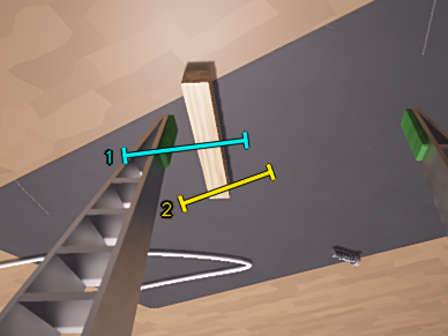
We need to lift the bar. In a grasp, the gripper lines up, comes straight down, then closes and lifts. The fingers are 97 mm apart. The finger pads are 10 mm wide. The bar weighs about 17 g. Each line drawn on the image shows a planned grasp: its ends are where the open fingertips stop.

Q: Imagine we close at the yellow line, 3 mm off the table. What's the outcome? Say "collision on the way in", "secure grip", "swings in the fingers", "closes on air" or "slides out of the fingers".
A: slides out of the fingers
